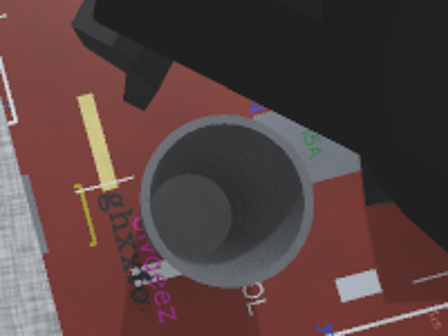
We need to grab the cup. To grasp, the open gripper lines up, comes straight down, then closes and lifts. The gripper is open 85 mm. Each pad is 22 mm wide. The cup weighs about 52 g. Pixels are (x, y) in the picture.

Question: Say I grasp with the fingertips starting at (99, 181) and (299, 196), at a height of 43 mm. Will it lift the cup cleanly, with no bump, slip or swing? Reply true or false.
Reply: true
